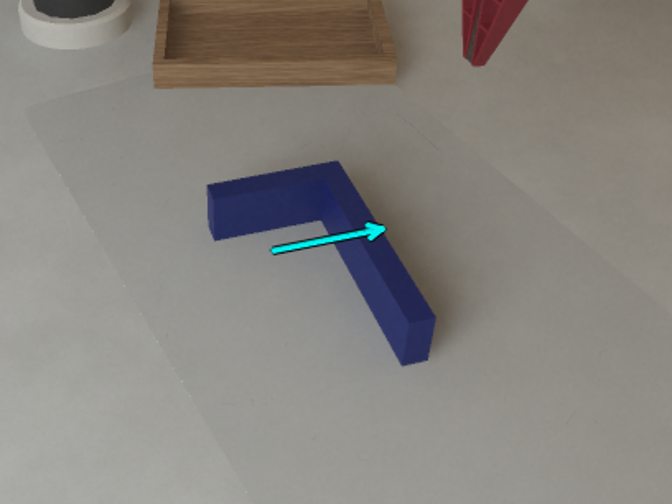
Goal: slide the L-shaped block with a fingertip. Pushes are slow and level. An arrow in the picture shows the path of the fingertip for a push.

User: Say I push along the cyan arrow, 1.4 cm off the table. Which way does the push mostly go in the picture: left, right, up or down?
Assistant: right

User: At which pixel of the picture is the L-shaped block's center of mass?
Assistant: (331, 236)

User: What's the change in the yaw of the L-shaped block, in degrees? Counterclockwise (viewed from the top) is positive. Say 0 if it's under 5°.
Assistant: 0
